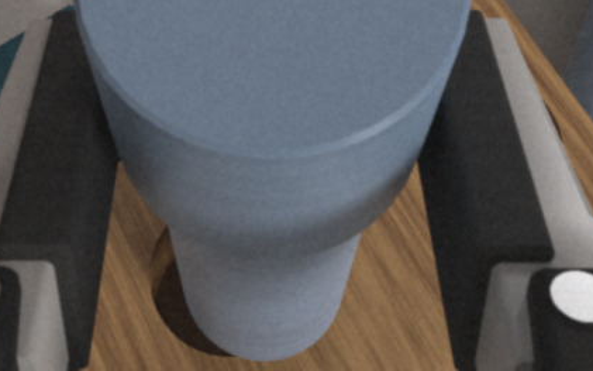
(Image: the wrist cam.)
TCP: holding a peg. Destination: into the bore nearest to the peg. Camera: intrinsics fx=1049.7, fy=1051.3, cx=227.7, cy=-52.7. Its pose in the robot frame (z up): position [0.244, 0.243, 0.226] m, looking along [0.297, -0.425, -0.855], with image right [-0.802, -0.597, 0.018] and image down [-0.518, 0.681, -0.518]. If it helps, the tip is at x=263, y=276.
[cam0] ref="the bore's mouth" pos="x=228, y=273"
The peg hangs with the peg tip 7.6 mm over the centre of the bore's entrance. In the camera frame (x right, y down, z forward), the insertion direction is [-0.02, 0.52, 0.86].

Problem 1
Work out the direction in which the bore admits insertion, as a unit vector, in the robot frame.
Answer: [0.00, 0.00, -1.00]
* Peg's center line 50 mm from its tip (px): x=265, y=172

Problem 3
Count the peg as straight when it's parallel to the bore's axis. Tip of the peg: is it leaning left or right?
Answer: Right.

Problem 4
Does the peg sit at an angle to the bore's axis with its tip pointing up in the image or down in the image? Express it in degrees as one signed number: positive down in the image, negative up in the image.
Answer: 0

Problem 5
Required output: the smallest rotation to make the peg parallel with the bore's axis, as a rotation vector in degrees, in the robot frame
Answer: [1, -2, 0]
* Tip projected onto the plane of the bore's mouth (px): x=261, y=287

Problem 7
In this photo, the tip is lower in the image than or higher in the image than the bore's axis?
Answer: Lower

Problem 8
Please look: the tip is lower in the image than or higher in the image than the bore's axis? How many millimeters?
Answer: Lower, 2.4 mm
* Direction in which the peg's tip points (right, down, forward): [0.02, 0.52, 0.85]
